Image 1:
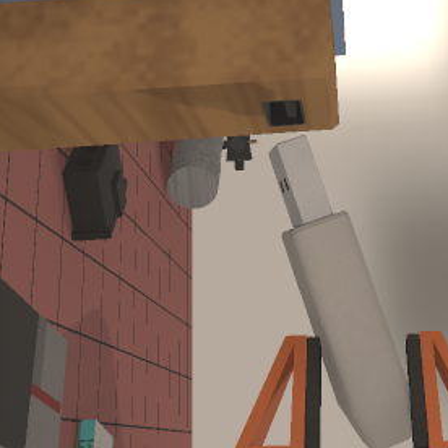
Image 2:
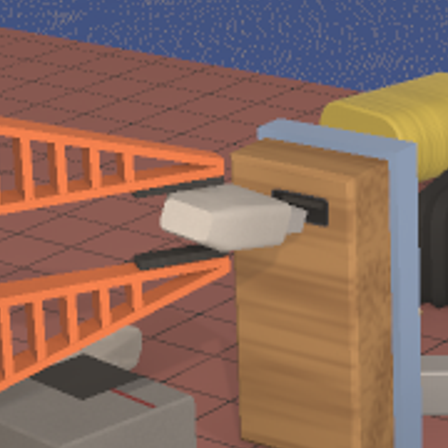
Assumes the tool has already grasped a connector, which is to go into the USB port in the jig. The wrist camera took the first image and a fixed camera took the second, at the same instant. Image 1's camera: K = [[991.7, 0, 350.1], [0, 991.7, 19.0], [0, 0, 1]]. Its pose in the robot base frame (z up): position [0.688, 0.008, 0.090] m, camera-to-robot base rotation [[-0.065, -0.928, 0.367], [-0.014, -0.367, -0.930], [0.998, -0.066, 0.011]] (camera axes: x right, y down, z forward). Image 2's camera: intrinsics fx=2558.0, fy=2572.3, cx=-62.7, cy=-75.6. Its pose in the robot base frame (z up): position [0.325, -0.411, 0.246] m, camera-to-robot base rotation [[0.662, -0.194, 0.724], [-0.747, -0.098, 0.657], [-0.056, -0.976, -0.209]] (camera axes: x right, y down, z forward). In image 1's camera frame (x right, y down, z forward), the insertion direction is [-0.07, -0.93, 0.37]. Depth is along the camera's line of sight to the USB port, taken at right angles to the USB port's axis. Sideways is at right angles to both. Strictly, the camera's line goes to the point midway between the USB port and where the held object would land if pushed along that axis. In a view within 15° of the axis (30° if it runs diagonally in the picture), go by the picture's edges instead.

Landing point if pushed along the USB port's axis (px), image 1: (284, 109)
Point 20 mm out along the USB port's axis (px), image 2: (242, 236)
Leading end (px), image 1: (285, 143)
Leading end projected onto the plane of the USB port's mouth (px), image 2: (292, 205)
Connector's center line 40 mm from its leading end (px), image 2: (194, 219)
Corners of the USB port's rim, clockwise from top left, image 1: (263, 102), (298, 100), (303, 123), (271, 125)
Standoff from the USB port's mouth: 5 mm
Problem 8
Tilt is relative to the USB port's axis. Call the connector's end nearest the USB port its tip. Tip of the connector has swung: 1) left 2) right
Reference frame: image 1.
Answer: 1
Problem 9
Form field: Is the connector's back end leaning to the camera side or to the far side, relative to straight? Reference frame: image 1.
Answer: The back end leans 10° to the far side.
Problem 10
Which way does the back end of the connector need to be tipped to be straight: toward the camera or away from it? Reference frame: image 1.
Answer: The back end needs to be tipped toward the camera.
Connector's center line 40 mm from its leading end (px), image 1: (378, 412)
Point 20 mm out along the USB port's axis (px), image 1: (290, 247)
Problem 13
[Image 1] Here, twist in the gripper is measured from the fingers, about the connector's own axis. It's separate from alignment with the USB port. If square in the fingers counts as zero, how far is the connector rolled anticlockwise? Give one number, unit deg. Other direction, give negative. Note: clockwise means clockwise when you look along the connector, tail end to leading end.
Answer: -12
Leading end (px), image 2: (277, 212)
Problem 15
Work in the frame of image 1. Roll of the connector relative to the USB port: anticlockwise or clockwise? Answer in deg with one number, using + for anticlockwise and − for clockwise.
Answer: -10
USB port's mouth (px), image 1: (284, 113)
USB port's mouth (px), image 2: (300, 207)
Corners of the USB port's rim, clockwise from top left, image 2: (273, 189), (326, 200), (327, 225), (273, 214)
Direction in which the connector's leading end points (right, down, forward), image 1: [-0.34, -0.93, 0.17]
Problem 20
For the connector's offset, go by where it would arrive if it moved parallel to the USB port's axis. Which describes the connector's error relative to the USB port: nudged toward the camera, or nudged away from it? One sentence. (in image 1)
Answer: It's nudged toward the camera.
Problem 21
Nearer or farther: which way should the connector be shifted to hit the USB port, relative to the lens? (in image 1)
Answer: Farther
